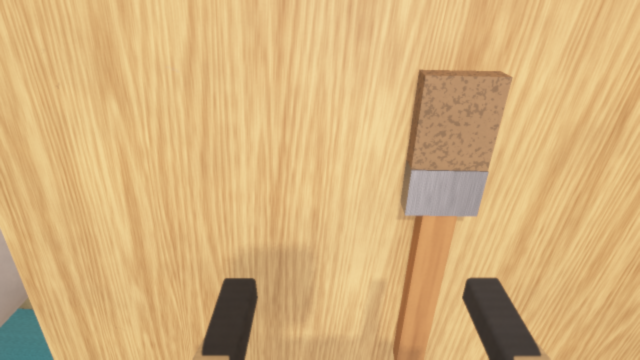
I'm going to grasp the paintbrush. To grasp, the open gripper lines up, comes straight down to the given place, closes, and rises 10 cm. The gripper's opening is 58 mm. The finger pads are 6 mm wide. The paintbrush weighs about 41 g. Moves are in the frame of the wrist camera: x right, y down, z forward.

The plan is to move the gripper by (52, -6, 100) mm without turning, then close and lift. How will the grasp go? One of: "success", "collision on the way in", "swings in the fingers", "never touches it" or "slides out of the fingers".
success
